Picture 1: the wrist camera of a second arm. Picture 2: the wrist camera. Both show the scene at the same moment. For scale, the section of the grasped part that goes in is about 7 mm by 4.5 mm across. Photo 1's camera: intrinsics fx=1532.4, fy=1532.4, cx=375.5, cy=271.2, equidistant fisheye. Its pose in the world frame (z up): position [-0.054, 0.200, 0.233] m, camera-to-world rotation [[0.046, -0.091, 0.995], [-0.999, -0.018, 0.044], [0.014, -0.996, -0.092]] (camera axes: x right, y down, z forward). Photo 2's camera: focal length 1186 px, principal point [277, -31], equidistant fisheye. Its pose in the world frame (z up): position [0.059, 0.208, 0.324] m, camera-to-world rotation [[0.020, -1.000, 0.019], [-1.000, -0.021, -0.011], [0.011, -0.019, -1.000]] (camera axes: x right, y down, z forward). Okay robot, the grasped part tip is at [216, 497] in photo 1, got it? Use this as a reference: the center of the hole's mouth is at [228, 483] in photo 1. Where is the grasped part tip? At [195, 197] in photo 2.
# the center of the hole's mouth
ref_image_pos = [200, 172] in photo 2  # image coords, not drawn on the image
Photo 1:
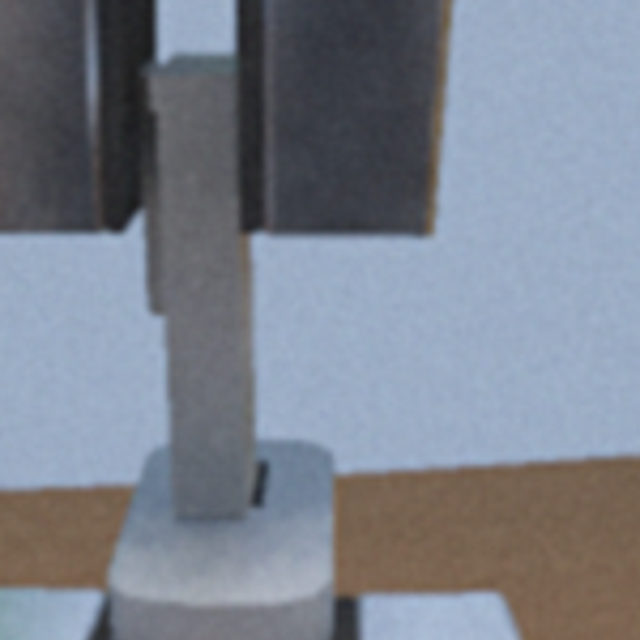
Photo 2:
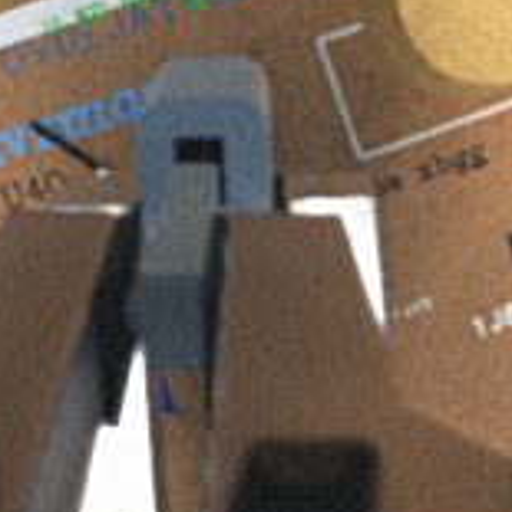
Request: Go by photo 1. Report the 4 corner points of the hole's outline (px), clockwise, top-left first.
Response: [196, 460], [269, 461], [263, 508], [185, 507]

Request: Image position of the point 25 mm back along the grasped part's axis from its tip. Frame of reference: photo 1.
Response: [205, 103]

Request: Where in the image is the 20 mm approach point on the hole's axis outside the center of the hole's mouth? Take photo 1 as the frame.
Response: [220, 179]

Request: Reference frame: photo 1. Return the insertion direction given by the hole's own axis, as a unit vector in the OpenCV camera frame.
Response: [0.00, 0.96, 0.28]

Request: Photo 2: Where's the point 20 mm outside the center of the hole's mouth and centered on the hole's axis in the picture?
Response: [186, 254]

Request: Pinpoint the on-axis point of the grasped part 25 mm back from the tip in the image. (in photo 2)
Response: [176, 310]

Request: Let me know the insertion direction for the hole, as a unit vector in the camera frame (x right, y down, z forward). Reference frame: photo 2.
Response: [-0.01, -0.17, 0.99]

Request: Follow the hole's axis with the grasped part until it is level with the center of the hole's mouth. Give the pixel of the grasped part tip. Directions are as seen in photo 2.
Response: [195, 196]

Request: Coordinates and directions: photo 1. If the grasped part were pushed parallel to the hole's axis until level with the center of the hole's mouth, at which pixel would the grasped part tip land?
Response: [216, 500]

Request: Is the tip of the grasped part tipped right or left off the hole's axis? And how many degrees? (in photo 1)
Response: 0°

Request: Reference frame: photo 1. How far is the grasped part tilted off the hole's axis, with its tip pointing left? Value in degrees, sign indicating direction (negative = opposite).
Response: 0

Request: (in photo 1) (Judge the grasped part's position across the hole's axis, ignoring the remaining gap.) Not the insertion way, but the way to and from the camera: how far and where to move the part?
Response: 2 mm farther from the camera

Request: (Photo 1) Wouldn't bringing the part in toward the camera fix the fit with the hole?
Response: No

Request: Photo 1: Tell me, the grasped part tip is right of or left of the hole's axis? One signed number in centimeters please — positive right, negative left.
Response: -0.1

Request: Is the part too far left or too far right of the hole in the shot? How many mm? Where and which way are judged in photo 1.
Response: Left, 1 mm

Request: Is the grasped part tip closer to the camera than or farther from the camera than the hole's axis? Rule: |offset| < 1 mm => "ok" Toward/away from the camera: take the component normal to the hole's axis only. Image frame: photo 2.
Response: Farther

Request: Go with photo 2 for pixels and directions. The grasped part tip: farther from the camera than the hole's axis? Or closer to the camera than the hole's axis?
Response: Farther
